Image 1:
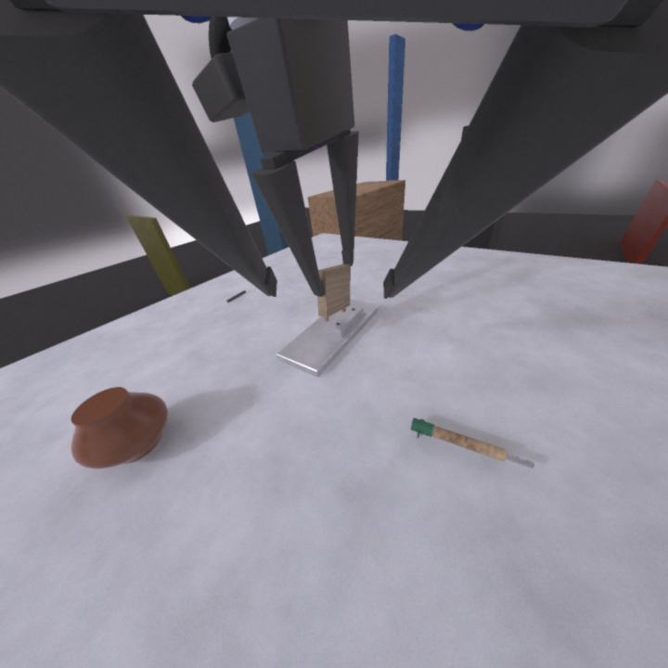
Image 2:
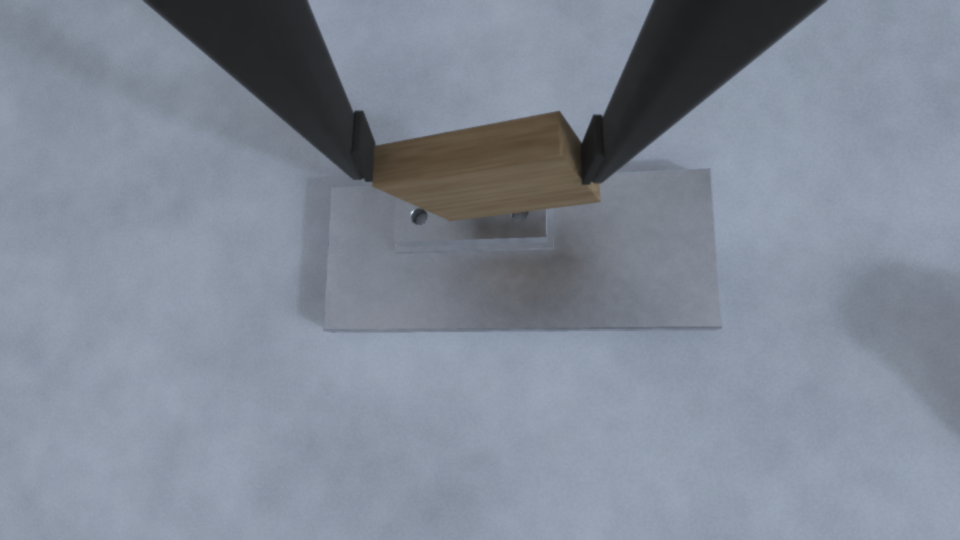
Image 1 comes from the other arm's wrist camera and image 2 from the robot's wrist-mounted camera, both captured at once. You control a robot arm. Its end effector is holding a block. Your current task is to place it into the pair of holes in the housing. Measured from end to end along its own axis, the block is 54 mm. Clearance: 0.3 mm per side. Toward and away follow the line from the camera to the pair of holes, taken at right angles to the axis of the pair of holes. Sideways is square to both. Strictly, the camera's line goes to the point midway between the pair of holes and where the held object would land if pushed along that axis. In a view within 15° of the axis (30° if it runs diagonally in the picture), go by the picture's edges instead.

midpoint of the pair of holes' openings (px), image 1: (346, 316)
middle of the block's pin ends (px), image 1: (335, 316)
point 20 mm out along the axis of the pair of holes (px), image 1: (345, 301)
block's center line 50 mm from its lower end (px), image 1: (334, 270)
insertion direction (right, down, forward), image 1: [0.10, 0.80, 0.59]
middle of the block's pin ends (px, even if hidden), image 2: (527, 200)
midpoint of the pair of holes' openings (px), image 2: (468, 214)
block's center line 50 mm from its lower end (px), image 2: (465, 154)
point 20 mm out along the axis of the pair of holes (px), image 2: (457, 197)
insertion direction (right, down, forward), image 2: [0.16, 0.19, 0.97]
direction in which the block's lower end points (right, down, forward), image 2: [0.37, 0.11, 0.92]
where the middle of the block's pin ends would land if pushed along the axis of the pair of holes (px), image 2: (530, 211)
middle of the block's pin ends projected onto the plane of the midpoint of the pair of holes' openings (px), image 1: (336, 325)
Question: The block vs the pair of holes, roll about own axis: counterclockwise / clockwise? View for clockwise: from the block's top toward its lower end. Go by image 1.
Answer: counterclockwise
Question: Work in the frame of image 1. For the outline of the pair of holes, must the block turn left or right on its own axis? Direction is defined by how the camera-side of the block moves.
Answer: left
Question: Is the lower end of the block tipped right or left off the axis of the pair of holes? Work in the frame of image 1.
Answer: left
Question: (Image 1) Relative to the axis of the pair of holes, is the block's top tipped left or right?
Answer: right
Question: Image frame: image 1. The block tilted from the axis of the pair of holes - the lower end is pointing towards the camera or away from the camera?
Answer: towards
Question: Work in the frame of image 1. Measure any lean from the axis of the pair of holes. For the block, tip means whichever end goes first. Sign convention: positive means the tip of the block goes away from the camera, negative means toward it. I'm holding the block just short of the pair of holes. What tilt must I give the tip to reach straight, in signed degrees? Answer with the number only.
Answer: 13
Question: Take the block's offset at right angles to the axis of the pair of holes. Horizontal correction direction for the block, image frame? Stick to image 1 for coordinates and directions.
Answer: right
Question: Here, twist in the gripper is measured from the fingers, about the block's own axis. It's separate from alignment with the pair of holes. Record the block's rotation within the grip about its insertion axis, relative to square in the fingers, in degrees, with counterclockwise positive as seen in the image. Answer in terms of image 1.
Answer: +3°
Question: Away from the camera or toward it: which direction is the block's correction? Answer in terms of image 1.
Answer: Away from the camera.
